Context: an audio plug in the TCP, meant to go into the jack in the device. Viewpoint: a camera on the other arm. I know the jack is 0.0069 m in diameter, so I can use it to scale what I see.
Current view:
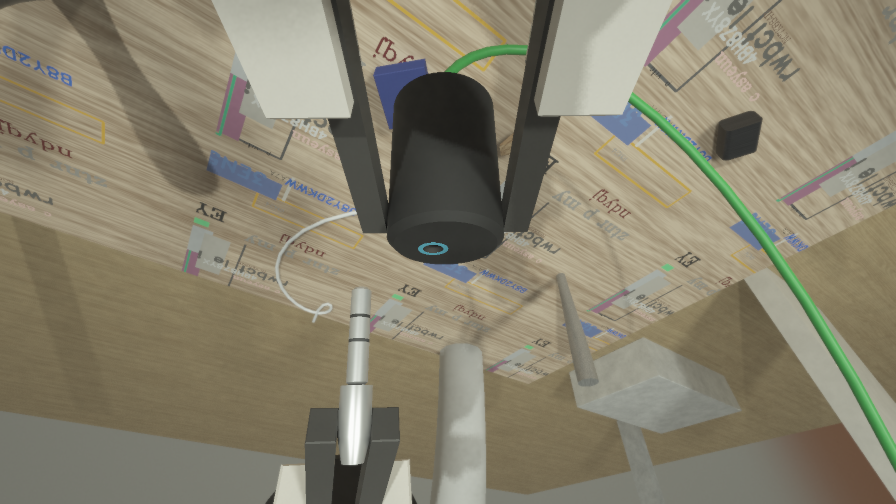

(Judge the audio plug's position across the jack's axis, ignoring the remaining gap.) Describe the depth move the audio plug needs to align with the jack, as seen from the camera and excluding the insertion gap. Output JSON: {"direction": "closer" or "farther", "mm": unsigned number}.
{"direction": "closer", "mm": 6.8}
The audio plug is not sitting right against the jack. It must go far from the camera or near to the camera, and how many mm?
Near to the camera, by 6.8 mm.
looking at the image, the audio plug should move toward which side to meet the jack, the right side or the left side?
the right side
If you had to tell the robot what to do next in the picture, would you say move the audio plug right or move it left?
I'd say move it right.
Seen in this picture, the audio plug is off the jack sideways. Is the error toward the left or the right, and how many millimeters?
Toward the left, 22.8 mm
